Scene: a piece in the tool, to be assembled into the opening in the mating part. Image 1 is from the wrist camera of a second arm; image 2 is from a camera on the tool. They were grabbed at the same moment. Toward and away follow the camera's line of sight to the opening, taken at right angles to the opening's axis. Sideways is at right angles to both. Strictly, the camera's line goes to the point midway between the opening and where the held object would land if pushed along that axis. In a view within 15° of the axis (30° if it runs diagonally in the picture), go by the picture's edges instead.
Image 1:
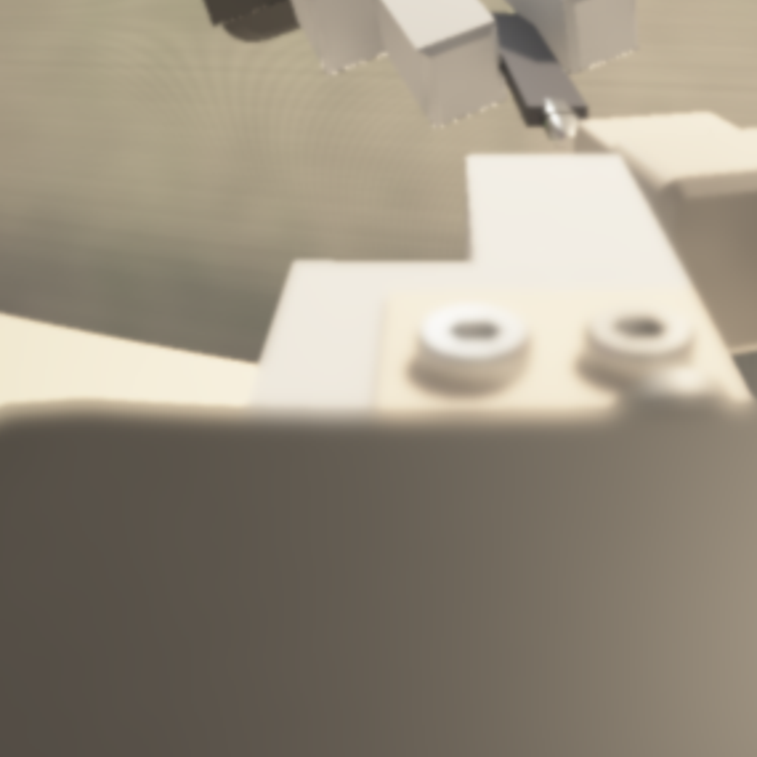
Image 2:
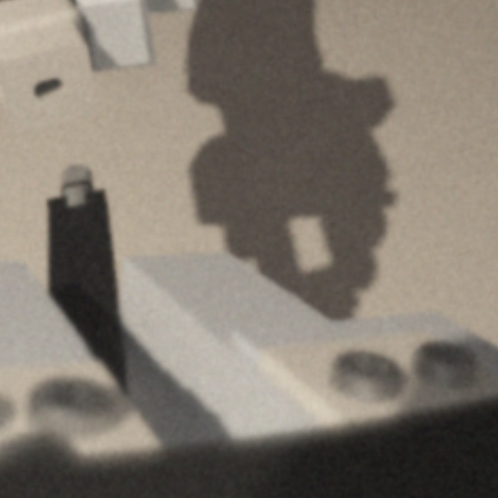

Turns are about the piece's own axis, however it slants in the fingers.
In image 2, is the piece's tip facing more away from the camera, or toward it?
Away
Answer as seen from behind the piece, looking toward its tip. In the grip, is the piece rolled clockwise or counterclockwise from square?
Counterclockwise
